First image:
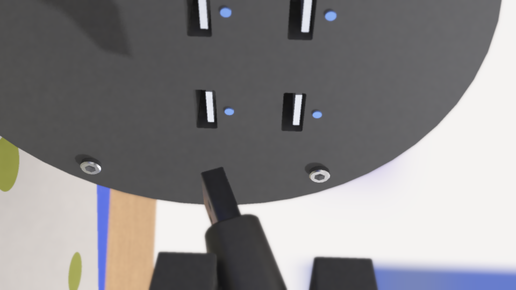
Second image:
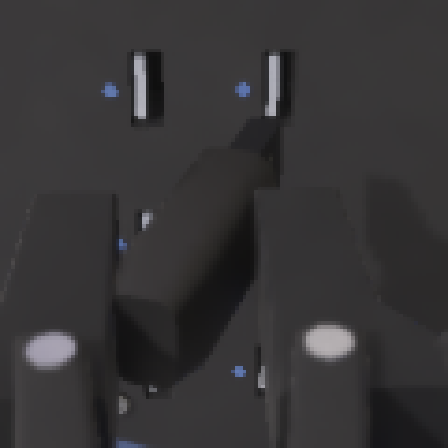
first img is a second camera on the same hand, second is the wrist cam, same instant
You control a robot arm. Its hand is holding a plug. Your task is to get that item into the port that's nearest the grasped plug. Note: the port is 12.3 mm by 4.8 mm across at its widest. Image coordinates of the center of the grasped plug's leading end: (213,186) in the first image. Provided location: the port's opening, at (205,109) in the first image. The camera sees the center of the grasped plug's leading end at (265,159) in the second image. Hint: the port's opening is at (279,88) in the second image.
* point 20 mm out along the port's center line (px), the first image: (196,183)
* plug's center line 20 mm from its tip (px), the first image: (245,275)
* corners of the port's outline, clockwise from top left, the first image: (192,89), (215,90), (217,128), (196,127)
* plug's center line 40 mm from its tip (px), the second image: (154,326)
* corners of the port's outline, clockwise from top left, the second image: (263,49), (297,49), (294,126), (262,126)
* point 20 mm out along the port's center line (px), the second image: (290,159)
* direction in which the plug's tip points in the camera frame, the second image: [0.30, -0.56, 0.77]
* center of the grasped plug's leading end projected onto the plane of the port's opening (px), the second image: (256,87)
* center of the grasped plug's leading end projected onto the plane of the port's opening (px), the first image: (220,110)

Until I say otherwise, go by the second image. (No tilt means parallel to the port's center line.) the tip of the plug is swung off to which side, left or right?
right

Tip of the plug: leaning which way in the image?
Right

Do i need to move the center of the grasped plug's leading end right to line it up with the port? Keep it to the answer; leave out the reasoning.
yes

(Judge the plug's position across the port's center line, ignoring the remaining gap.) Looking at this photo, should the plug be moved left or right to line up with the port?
It should be moved right.

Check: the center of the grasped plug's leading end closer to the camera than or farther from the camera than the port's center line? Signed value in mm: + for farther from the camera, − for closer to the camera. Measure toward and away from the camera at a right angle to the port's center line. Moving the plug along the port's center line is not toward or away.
-1

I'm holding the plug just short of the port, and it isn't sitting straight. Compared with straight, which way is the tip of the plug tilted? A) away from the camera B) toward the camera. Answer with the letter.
A

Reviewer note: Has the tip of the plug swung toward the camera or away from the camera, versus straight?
The tip has swung 6° away from the camera.
